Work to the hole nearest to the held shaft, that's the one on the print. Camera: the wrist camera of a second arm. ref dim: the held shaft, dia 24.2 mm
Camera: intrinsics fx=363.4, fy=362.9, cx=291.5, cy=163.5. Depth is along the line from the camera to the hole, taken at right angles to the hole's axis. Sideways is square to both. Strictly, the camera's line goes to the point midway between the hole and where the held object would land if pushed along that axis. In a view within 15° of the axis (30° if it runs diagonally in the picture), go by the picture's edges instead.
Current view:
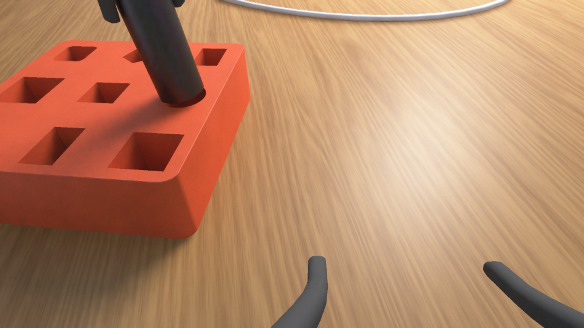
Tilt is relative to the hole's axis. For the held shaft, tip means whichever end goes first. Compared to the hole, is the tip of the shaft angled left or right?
Right.
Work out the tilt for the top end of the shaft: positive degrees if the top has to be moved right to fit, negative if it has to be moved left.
+6.8°
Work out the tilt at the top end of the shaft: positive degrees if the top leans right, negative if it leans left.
-6.8°
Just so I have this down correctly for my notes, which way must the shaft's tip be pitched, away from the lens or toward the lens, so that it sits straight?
Away
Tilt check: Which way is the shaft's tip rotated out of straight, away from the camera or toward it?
The tip is rotated 4.0° toward the camera.
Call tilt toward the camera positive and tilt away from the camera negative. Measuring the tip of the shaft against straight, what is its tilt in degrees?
+4.0°
